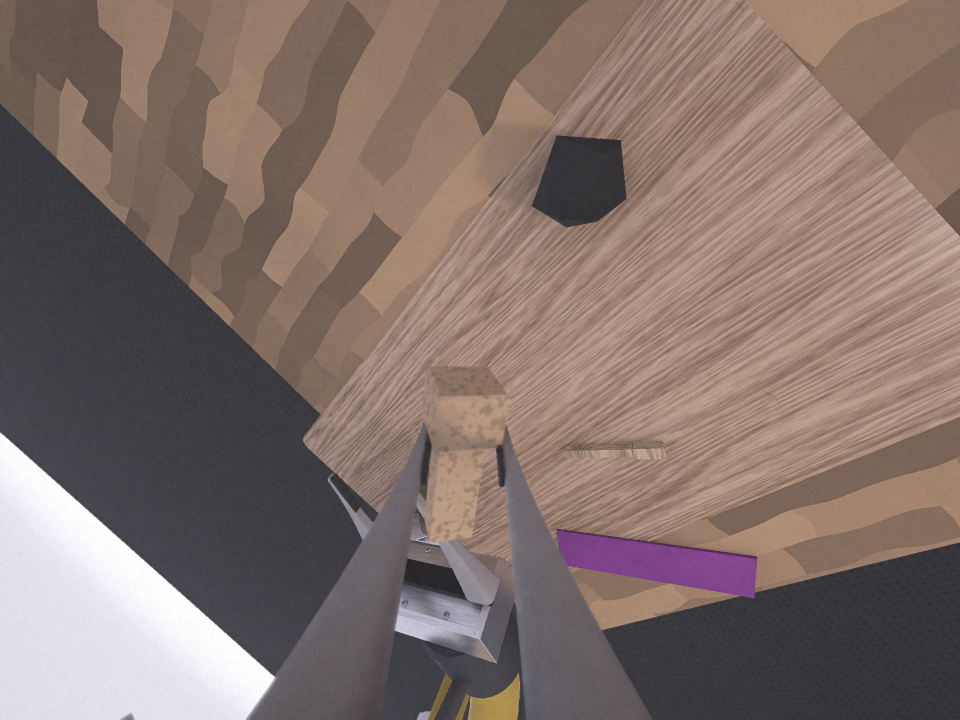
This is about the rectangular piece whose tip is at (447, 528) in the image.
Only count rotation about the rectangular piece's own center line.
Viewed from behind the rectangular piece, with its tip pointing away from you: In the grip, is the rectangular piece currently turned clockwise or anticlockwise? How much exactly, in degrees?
anticlockwise, 16°
